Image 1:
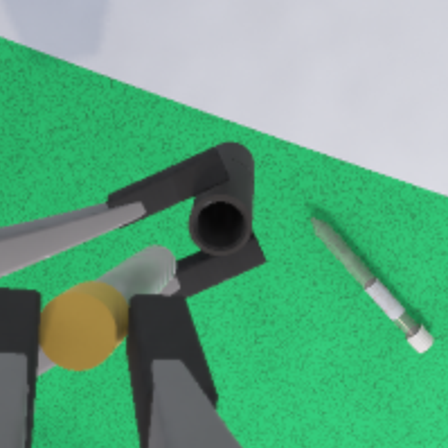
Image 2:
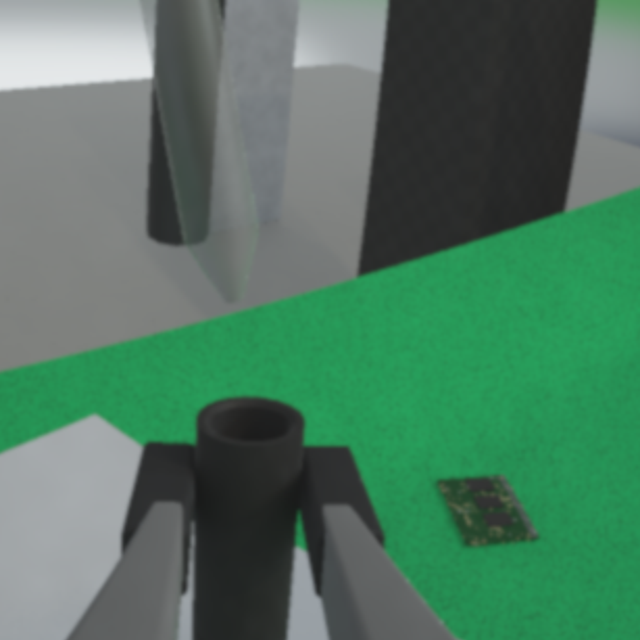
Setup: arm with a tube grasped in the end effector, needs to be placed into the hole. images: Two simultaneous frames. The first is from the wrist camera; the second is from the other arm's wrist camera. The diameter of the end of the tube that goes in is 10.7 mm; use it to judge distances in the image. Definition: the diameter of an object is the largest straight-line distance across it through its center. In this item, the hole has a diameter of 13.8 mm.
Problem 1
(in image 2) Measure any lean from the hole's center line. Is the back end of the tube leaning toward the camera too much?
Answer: No

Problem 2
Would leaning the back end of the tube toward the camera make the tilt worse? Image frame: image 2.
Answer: No

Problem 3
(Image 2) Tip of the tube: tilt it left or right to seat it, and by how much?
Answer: Left by 12°

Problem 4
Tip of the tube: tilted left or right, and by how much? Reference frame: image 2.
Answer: Right by 12°

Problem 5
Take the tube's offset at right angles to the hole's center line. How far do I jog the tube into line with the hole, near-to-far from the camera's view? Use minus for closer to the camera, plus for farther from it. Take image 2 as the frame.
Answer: +14.0 mm

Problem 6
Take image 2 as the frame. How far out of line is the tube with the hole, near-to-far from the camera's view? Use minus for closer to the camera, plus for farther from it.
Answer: -14.0 mm
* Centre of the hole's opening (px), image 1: x=220, y=225
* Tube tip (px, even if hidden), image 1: x=160, y=261
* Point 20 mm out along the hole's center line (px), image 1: x=216, y=247
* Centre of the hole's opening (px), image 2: x=250, y=419
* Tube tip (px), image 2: x=233, y=300
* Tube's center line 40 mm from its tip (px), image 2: x=182, y=22
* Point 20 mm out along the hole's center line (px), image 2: x=255, y=309
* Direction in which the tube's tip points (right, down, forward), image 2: [0.18, 0.98, 0.07]
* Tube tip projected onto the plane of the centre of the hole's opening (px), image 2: x=227, y=459
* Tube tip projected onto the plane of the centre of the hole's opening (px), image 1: x=170, y=231
